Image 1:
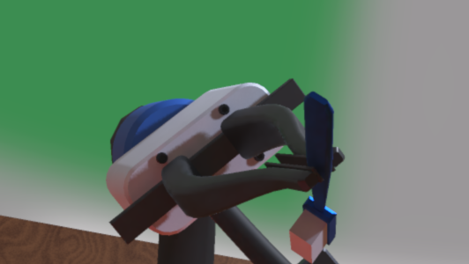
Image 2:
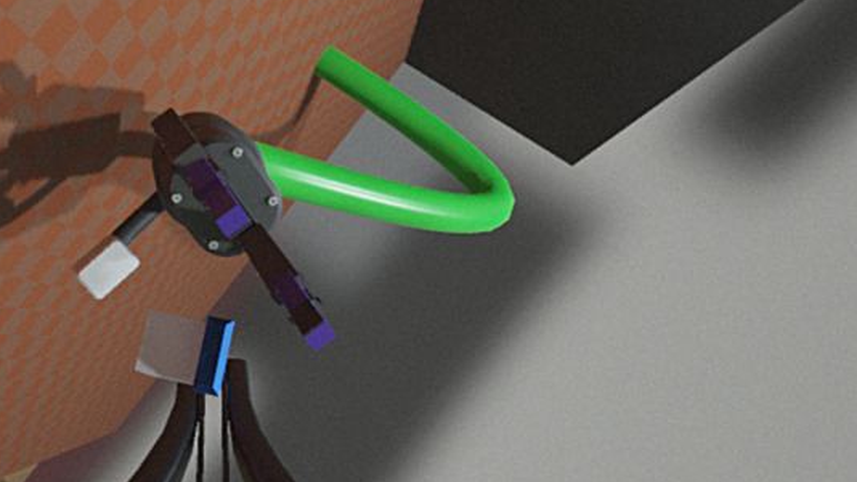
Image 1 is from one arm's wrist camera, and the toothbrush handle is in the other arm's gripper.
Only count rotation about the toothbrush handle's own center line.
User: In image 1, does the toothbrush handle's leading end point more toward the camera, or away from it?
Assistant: Toward
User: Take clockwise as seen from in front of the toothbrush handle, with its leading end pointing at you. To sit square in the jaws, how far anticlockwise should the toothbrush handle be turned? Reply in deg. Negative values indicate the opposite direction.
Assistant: -12
